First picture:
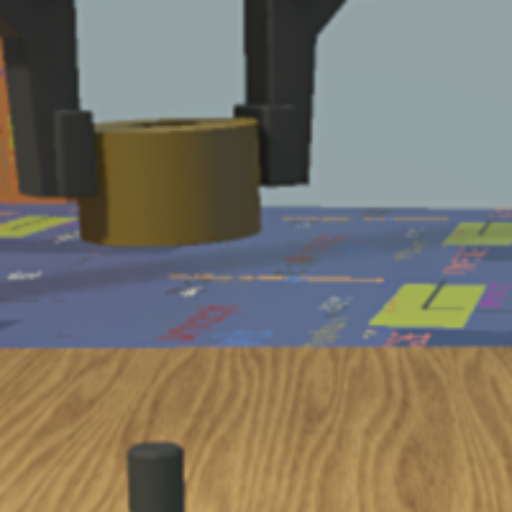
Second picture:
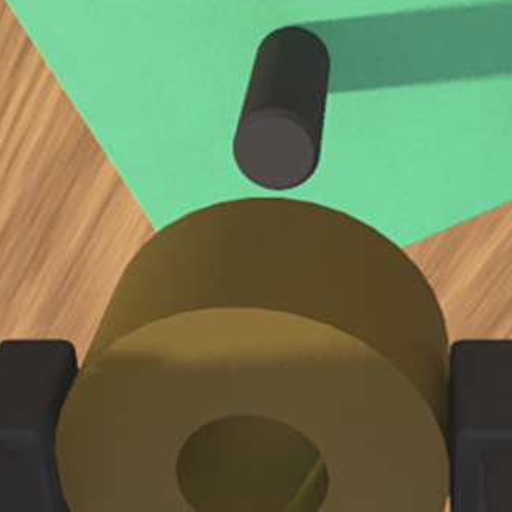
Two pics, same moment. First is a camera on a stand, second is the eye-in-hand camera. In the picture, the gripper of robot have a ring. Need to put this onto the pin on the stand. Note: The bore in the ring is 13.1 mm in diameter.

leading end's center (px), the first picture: (171,234)
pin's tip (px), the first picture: (155,446)
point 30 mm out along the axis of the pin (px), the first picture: (150,291)
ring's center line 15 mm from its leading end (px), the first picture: (166,152)
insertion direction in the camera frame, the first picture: [0.00, 0.97, 0.24]
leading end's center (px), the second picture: (278,350)
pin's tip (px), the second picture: (276,152)
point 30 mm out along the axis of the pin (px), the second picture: (254,267)
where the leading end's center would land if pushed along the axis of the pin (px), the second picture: (302,178)
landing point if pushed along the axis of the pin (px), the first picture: (177,448)
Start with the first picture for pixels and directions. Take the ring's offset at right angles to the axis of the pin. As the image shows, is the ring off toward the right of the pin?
Yes
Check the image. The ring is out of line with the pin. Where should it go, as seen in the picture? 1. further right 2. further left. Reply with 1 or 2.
2
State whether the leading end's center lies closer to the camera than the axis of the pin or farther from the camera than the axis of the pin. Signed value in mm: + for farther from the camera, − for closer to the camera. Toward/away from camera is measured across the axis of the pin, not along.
-1.8
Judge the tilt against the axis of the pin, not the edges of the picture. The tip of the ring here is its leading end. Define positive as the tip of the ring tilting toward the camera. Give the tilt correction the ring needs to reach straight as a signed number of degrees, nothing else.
2
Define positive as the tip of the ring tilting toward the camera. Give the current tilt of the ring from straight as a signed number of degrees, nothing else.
-2
